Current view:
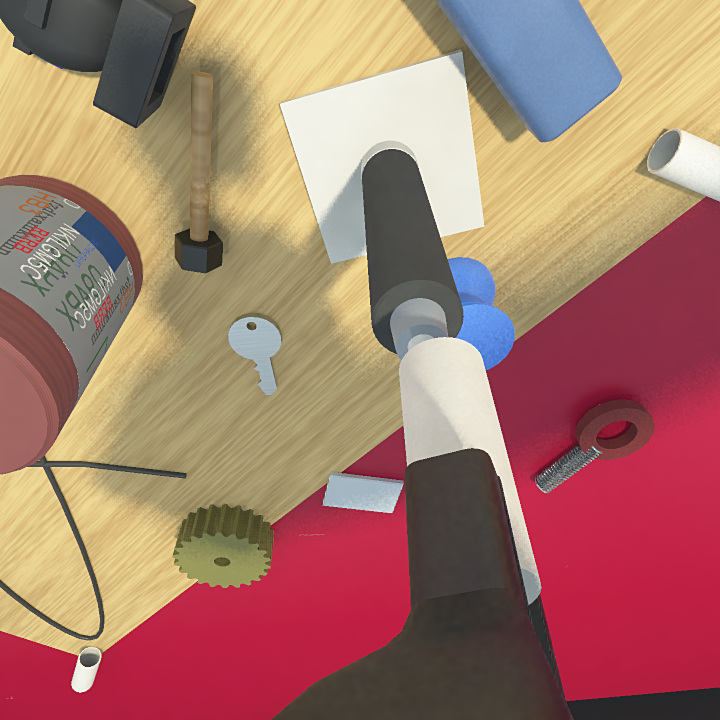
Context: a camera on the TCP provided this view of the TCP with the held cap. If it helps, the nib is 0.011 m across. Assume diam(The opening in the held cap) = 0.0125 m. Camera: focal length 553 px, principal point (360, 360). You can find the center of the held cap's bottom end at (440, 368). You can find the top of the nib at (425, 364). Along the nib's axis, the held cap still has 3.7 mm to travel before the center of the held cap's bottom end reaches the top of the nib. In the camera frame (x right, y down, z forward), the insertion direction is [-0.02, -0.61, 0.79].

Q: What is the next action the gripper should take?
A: Tilt the held cap's tail end 4.0° towards the camera, pivoting on its leading end. Move the held cap 2 mm left and 1 mm away from the camera. Then slide it straight on.
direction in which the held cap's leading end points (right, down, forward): [-0.01, -0.67, 0.75]
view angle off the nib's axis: 38.6°
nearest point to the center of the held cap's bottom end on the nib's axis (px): (428, 377)
